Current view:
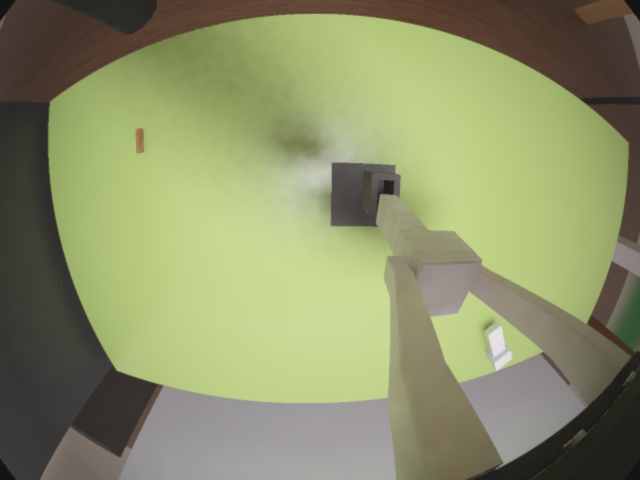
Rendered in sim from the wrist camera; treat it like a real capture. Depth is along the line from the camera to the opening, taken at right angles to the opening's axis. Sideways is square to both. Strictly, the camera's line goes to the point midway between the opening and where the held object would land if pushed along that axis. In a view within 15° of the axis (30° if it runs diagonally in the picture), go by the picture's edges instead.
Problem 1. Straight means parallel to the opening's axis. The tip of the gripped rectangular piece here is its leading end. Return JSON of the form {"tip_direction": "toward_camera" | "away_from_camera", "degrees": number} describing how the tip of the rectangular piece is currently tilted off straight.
{"tip_direction": "toward_camera", "degrees": 6}
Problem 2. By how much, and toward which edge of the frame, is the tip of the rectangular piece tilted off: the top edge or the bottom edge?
9° toward the top edge
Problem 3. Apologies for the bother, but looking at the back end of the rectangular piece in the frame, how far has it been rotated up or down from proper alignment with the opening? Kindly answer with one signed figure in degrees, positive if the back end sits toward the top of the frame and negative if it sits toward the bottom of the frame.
-9°
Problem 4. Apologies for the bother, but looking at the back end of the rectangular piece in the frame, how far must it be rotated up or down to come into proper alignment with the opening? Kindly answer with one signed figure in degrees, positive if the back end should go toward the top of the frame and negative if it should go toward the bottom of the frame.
+9°
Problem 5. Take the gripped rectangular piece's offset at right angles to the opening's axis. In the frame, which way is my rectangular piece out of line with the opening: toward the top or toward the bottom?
bottom
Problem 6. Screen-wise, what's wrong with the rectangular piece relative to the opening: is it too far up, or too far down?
It's too far down on the screen.
